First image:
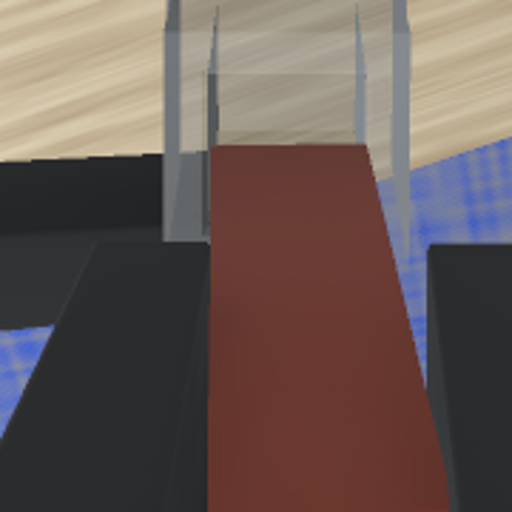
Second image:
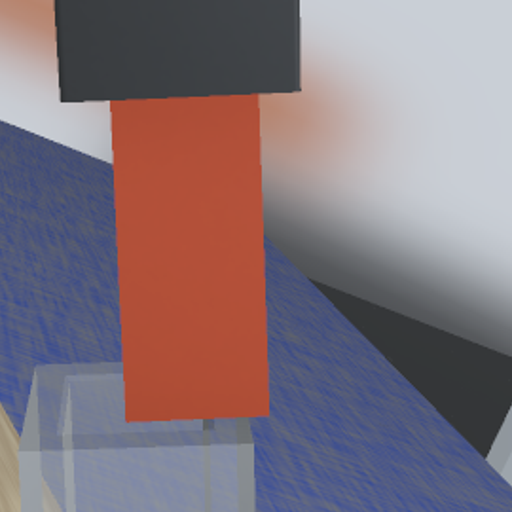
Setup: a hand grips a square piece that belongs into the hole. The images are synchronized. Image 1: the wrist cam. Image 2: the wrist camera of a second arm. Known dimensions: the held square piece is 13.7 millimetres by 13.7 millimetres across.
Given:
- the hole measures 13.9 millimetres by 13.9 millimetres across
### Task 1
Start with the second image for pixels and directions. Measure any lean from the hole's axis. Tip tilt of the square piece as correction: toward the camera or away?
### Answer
As correction, the tip should be tilted 2° away from the camera.
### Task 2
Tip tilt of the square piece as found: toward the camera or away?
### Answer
As found, the tip is tilted 2° toward the camera.
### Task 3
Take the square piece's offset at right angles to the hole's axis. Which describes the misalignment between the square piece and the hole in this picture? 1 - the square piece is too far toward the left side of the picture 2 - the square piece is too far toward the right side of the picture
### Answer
2
